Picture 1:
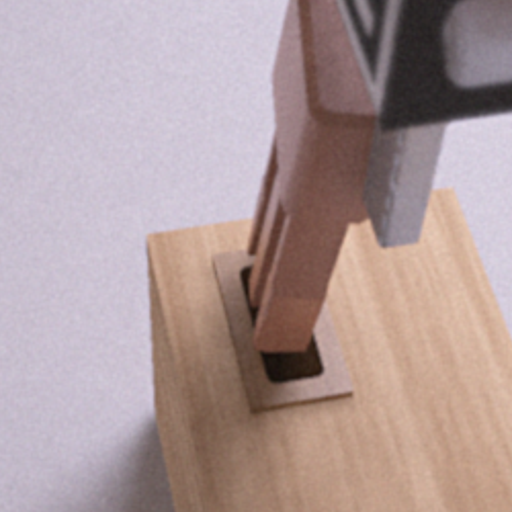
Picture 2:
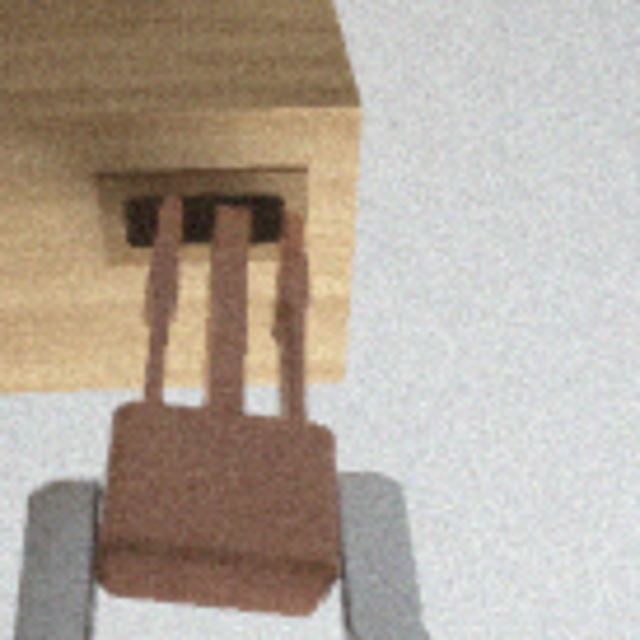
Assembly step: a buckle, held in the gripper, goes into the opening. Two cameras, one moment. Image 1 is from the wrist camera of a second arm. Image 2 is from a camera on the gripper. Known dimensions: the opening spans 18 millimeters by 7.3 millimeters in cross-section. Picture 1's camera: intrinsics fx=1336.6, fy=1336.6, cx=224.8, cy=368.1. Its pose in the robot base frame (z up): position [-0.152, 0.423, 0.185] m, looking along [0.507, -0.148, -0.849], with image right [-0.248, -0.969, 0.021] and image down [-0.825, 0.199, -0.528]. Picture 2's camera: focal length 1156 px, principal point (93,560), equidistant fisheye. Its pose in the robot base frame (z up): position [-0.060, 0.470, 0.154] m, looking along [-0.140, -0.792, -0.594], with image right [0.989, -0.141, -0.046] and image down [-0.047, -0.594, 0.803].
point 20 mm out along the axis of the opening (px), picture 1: (290,220)
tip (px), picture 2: (229,225)
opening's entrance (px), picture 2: (204,220)
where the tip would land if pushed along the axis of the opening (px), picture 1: (275,302)
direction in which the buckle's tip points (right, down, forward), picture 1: [-0.12, 0.49, 0.86]
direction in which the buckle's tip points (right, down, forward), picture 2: [0.10, -0.85, 0.51]
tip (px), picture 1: (275,296)
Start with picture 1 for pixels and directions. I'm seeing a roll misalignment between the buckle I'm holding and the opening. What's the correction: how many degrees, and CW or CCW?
9° CCW
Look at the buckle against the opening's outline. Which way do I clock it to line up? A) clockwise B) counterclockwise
B
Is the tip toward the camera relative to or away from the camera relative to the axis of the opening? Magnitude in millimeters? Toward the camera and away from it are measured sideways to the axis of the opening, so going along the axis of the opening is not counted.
away, 2.7 mm
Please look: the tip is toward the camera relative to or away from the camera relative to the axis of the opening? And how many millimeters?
away, 2.7 mm
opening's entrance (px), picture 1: (280,320)
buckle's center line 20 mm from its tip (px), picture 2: (224,357)
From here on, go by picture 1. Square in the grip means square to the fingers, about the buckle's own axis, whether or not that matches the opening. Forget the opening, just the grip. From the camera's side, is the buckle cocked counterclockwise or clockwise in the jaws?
clockwise
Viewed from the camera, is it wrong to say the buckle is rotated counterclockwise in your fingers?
Yes
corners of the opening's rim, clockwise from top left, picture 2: (122,198), (283,192), (283,243), (127,248)
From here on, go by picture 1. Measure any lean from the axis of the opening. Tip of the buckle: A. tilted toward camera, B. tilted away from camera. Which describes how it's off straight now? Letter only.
B
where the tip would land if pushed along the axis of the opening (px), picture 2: (229,219)
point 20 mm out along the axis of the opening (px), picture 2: (208,338)
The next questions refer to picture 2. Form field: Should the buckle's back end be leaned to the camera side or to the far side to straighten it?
The back end should be leaned 5° to the camera side.
